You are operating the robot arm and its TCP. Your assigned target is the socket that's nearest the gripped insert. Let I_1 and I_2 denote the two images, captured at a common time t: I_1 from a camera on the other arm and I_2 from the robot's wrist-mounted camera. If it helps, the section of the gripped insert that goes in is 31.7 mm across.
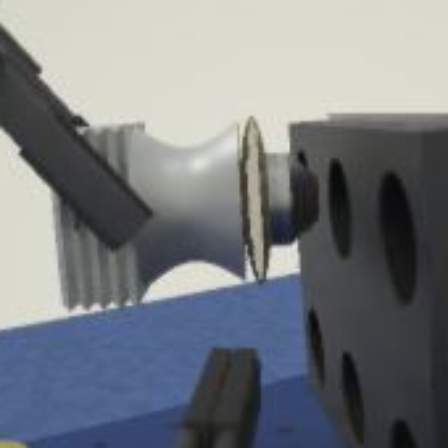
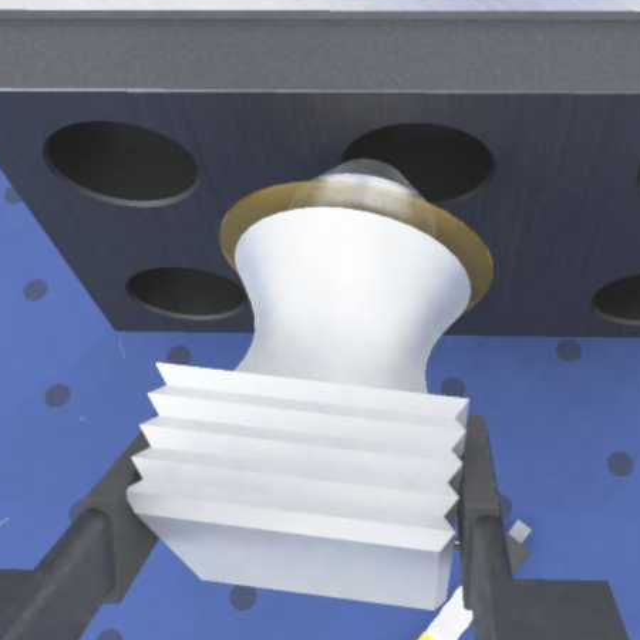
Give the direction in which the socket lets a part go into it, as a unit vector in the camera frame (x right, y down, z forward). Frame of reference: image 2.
[0.02, -0.91, 0.42]
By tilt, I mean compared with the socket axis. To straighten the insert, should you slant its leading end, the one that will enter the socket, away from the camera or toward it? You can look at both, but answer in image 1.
away
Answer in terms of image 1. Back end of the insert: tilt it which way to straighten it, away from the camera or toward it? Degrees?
Toward the camera, 5.9°
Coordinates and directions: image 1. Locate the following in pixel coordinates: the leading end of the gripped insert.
x=317, y=197
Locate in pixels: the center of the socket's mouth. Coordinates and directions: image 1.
x=339, y=209
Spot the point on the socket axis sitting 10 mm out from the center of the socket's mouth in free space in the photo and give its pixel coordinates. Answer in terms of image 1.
x=309, y=212
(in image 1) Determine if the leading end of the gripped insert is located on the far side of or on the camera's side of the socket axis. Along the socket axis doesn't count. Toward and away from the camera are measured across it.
far side
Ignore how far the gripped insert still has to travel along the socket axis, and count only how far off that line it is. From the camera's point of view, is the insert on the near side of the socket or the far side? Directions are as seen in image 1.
The far side.
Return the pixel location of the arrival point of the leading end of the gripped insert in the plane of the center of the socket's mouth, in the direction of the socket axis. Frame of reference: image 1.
x=331, y=195
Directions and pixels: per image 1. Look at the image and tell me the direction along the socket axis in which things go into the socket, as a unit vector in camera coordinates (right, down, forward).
[0.98, -0.11, 0.15]
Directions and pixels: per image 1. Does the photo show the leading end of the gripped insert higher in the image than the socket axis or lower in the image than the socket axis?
higher
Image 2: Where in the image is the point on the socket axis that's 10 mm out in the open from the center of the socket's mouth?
x=417, y=207
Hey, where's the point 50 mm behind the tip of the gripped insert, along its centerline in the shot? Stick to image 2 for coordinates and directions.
x=334, y=389
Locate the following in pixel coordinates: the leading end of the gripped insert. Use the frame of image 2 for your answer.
x=370, y=179
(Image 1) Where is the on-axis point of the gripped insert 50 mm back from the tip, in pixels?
x=170, y=205
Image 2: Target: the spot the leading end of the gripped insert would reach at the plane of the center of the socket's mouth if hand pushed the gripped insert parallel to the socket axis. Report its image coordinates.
x=371, y=159
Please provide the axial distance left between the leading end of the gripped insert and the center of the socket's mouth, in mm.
5 mm
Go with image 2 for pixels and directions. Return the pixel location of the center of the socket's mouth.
x=417, y=169
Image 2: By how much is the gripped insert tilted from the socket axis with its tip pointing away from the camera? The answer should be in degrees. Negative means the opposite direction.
+1.5
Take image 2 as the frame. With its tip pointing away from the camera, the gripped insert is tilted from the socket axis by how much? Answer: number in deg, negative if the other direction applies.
+1.5
